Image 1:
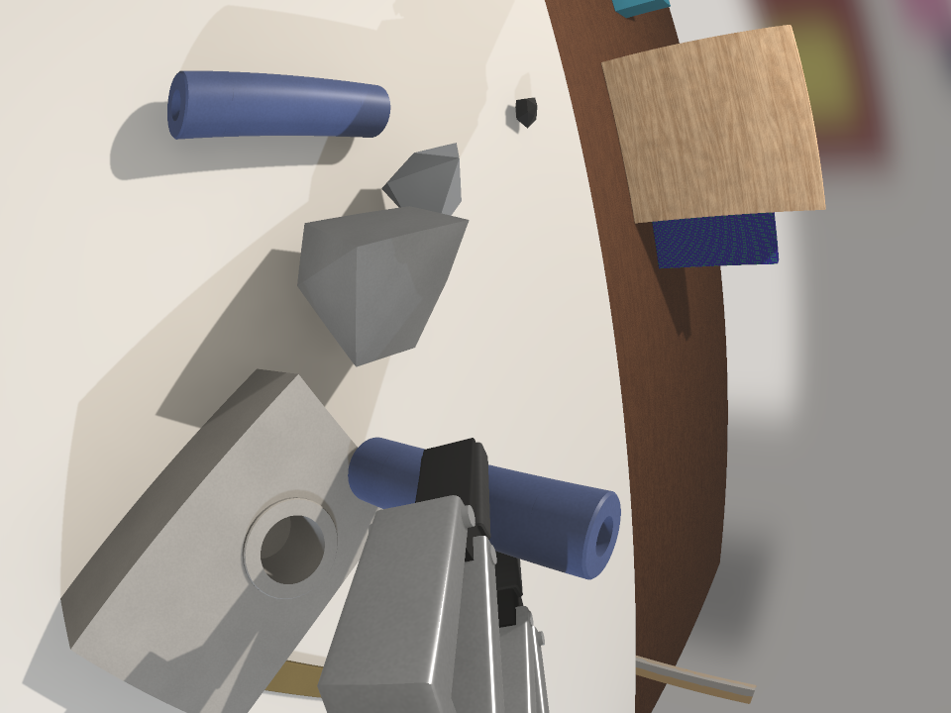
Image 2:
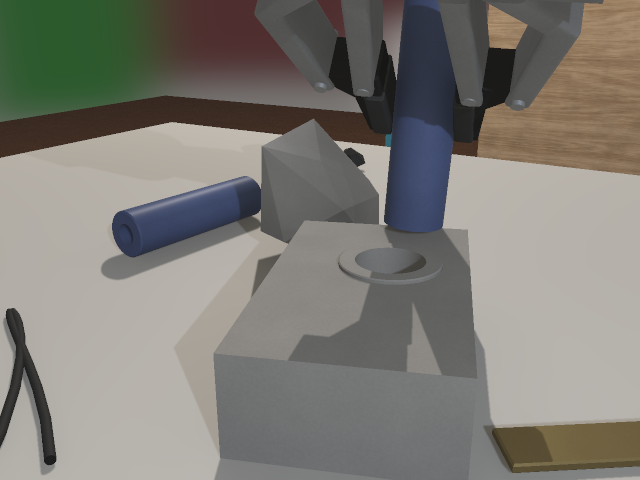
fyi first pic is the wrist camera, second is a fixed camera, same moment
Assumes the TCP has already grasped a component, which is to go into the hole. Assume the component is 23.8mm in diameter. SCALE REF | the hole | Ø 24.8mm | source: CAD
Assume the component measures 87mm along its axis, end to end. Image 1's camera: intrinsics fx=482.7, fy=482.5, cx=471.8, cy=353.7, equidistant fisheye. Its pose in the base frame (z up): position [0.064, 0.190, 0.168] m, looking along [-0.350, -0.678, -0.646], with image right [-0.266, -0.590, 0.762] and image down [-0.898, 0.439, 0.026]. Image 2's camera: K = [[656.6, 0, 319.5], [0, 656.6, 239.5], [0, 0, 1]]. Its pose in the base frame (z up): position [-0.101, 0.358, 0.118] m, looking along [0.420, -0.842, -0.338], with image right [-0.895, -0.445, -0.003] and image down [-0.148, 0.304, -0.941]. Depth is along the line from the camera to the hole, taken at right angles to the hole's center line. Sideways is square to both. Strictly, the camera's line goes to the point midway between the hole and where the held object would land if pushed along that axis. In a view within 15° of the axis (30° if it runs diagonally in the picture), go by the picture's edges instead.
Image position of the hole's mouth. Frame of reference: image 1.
x=293, y=550
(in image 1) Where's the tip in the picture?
x=373, y=469
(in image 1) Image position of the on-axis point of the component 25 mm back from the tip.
x=424, y=486
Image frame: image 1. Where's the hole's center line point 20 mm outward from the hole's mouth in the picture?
x=326, y=572
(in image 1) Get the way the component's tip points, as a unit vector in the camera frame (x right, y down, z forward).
[-0.79, -0.06, 0.61]
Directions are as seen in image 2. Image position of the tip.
x=413, y=222
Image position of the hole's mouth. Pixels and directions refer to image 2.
x=390, y=260
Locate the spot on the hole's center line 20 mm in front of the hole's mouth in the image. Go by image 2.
x=392, y=204
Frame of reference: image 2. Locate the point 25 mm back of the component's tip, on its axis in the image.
x=419, y=161
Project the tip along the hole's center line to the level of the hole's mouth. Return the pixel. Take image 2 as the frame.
x=413, y=224
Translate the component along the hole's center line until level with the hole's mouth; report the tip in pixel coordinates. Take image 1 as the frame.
x=372, y=469
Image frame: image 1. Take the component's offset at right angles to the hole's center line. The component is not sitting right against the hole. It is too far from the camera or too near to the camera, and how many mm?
Too far from the camera, by 16.3 mm.
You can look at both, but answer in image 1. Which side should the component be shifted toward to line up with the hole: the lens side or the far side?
the lens side
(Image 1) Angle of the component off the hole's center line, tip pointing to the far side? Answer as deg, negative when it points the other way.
-3
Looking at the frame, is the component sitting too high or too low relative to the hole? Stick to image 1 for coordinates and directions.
Too high
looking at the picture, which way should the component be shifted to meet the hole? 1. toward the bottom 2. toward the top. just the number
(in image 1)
1
